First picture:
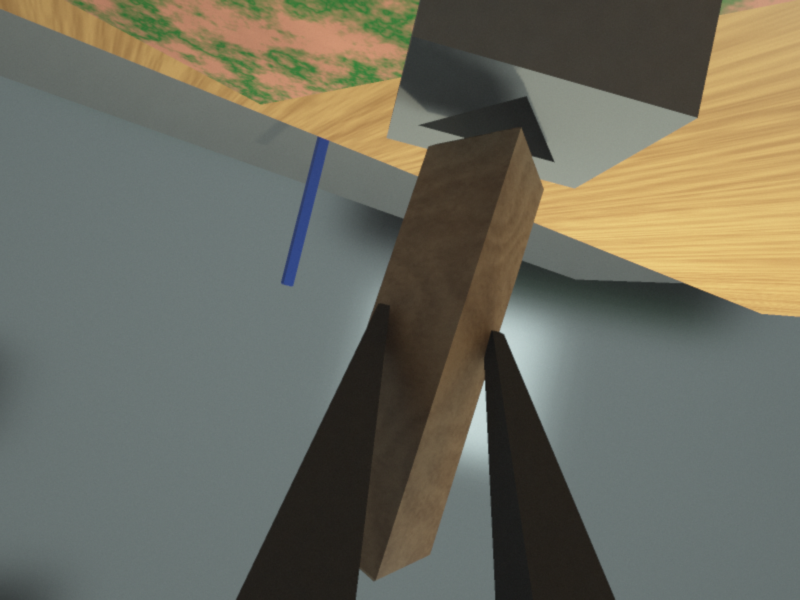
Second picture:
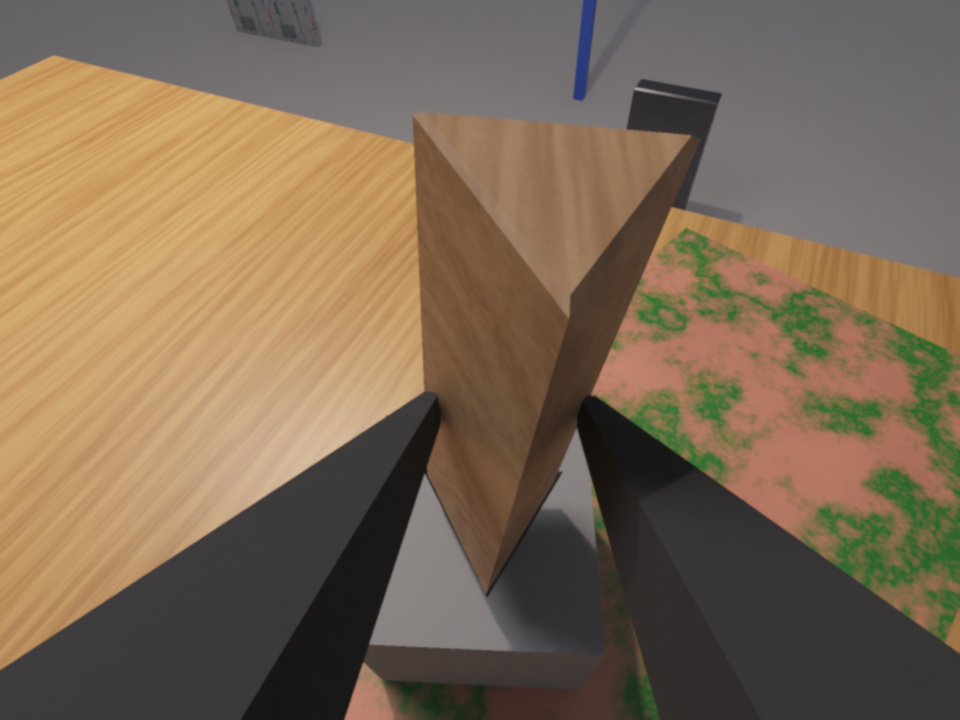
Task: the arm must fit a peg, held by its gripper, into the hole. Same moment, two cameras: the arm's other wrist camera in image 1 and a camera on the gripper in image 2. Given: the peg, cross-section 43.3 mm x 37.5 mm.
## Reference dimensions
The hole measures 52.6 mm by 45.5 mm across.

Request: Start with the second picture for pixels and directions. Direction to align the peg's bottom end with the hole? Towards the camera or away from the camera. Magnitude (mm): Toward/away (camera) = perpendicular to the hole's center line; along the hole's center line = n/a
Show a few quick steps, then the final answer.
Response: The second picture: tip at (488, 515), hole at (490, 508)
The first picture: tip at (497, 152), hole at (498, 130)
Let g be the gap along the axis, d the offset away from the second picture's camera, and s the offset to the right in the second picture
s ≈ -0.7 mm
In the second picture it looks -2.3 mm out along the axis: 0.4 g + 0.92 d = -2.3
In the first picture it looks 6.9 mm out along the axis: 0.93 g + 0.36 d - 0.04 s = 6.9
Solving: g = 10.0 mm, d = -6.9 mm
So: 6.9 mm away
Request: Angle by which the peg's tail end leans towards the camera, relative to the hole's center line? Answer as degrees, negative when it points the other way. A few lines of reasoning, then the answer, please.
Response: Tip at (488, 515)
50 mm back along its center line: (503, 446)
If it were straight, that would be at (485, 438)
The difference has a component of 9.0 px towards the camera
At about 3.39 px/mm, that's 9.0 / 3.39 = 2.7 mm
Its tail end leans asin(2.7 / 50) = 3° that way, so its tip points away from the camera
So: +3
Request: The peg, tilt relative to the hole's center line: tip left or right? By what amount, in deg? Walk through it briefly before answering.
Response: Tip at (488, 515)
50 mm back along its center line: (503, 446)
If it were straight, that would be at (485, 438)
The difference has a component of 17.6 px right
At about 3.87 px/mm, that's 17.6 / 3.87 = 4.5 mm
Its tail end leans asin(4.5 / 50) = 5° that way, so its tip points left
So: 5 degrees left
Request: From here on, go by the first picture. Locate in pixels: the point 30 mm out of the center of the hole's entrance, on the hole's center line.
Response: (478, 215)
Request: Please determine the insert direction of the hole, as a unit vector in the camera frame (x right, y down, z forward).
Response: [0.23, -0.97, 0.06]
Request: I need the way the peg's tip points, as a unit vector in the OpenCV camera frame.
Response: [0.32, -0.94, 0.12]
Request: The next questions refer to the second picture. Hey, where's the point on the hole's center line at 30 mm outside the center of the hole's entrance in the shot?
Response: (489, 468)
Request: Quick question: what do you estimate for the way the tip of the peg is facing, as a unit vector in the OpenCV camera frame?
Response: [-0.06, 0.58, 0.81]
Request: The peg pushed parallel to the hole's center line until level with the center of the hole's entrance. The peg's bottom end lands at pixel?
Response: (489, 526)
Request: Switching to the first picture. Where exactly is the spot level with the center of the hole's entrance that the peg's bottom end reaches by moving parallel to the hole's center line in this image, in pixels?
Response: (504, 123)
